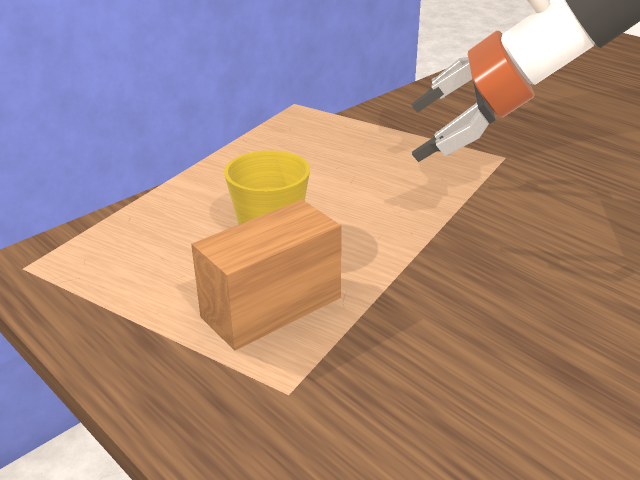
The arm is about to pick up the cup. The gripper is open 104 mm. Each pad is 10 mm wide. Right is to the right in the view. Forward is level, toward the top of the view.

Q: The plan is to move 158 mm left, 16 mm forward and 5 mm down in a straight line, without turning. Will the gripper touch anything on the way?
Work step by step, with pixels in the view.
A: Path of the gripper's tip: [414, 131] to [254, 130]
Height above the table: 85 mm to 80 mm
Nothing is in the way.
Answer: No.
